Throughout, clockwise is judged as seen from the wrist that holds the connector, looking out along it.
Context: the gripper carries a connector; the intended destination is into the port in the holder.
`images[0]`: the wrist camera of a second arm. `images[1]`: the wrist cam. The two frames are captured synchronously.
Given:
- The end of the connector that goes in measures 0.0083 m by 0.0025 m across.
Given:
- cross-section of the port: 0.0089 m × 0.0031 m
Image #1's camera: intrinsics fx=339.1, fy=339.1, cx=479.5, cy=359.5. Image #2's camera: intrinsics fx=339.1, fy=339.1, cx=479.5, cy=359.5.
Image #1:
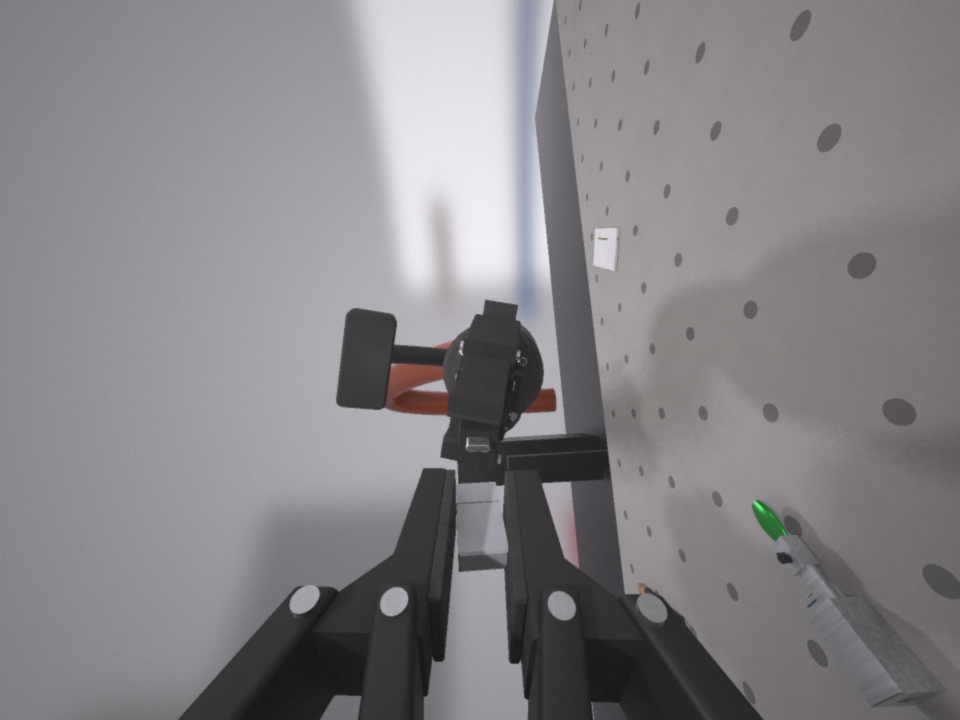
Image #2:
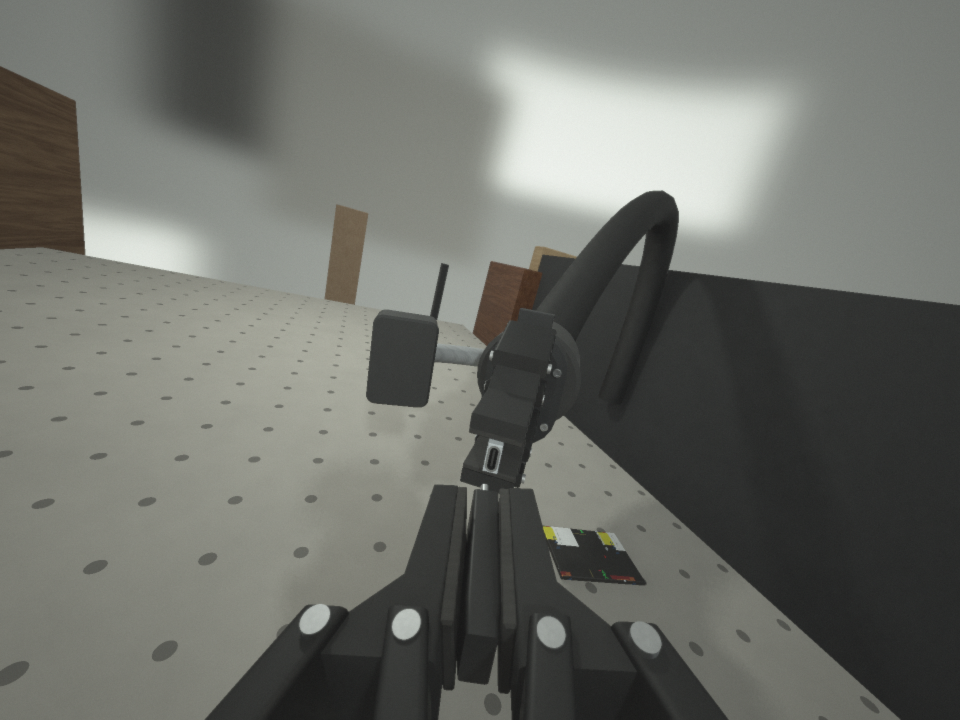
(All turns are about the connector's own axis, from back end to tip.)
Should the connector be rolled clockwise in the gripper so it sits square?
no

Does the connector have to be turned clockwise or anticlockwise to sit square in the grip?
anticlockwise
